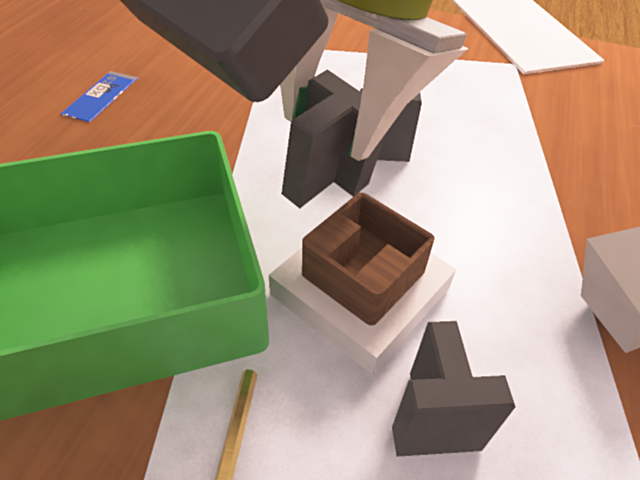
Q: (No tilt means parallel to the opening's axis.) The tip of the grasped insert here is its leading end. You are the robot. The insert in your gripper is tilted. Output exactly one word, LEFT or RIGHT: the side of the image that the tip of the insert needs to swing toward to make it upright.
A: RIGHT

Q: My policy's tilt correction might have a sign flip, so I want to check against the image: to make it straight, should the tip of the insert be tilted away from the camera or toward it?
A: The tip should be tilted toward the camera.

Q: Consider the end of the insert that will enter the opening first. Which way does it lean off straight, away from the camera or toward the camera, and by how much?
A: Away from the camera, 5°

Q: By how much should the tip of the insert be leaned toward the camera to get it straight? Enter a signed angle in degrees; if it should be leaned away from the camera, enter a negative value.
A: 5°

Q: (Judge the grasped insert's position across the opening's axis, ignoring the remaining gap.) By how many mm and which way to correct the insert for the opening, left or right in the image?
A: 29.4 mm right

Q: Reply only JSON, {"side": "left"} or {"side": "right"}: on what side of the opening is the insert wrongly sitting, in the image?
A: {"side": "left"}

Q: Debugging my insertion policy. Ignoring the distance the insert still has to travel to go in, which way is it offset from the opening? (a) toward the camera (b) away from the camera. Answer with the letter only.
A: b

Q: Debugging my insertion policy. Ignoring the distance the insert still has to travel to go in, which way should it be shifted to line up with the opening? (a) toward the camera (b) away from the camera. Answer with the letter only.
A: a

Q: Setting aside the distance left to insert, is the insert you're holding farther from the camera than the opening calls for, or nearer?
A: Farther
